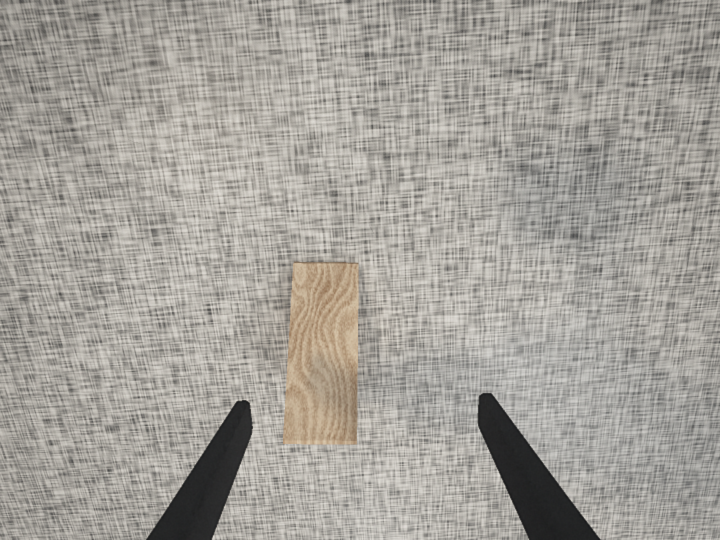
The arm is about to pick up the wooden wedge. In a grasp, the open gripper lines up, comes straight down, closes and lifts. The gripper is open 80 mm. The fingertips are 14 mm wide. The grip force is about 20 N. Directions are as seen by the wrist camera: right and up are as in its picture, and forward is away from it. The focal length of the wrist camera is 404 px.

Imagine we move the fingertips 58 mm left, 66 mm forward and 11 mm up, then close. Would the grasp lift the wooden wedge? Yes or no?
No
